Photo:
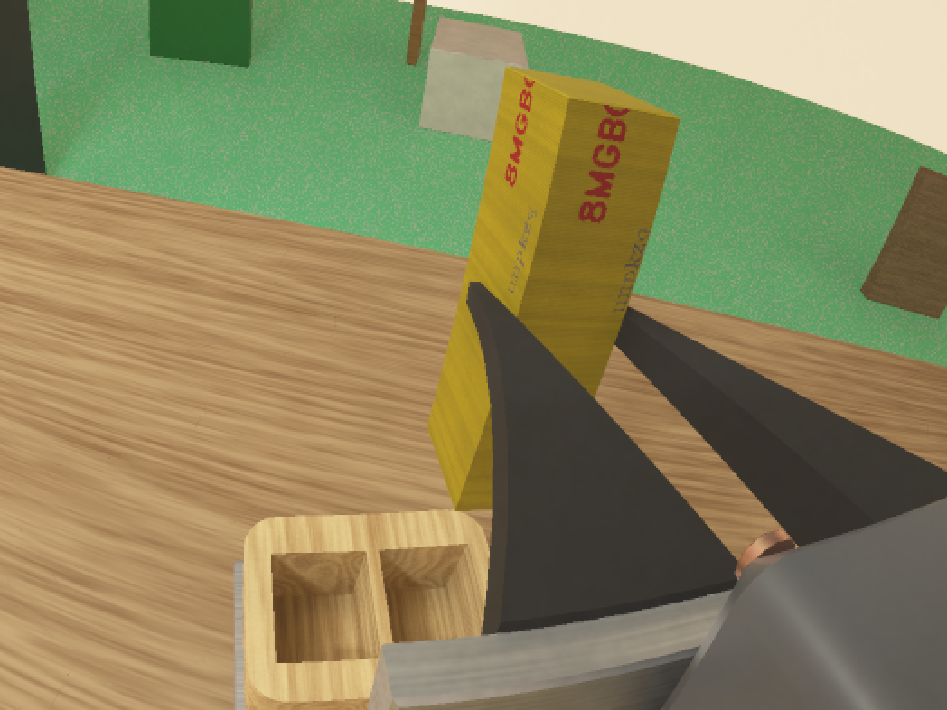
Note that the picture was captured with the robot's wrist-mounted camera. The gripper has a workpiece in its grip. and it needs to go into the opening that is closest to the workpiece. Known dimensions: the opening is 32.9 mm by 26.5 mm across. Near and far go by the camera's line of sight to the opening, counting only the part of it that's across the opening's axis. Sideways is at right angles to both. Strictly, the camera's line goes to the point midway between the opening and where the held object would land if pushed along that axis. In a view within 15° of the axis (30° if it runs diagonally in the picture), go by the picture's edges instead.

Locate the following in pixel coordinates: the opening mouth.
(434, 597)

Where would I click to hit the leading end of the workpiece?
(484, 466)

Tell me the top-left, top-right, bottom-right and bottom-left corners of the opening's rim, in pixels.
(378, 549), (468, 543), (492, 645), (394, 656)

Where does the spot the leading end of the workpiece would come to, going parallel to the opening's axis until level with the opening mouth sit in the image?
(433, 575)

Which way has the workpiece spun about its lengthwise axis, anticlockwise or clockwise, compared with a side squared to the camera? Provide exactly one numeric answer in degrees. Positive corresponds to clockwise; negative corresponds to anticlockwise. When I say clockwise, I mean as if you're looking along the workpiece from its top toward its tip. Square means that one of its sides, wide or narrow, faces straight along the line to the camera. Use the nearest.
-29

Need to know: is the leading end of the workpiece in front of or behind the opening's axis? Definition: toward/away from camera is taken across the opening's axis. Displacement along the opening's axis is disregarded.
behind

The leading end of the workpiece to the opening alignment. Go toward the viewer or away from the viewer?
toward

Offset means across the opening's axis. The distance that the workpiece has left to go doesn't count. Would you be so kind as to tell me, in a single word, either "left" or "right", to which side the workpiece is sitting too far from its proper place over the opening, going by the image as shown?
left

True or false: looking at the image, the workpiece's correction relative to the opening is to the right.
True

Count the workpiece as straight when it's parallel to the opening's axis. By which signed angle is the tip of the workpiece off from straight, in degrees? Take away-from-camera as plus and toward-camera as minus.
-10°

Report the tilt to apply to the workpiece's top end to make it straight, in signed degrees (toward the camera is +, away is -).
+10°

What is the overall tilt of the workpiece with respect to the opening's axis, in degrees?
11
